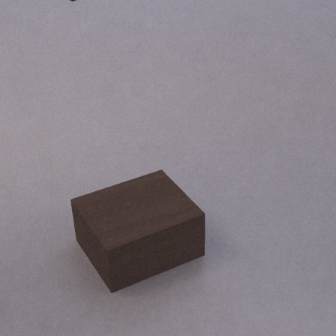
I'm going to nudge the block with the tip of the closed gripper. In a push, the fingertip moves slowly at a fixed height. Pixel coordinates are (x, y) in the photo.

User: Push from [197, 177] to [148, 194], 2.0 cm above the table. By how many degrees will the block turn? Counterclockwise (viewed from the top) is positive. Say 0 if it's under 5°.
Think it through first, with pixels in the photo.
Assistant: In the photo, it goes mostly left.
The center of mass is at [138, 227].
The push's line passes above the center of mass.
Pushing left, above the center of mass, turns it counterclockwise.
Answer: 16
